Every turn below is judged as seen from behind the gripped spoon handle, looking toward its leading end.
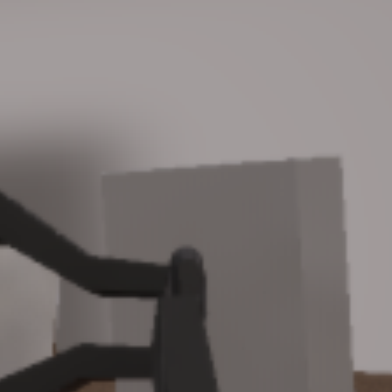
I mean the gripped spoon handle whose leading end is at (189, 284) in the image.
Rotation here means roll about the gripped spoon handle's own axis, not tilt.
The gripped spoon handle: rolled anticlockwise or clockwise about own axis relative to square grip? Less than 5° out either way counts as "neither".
Clockwise
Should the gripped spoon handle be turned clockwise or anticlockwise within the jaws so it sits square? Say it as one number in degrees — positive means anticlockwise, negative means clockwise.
8
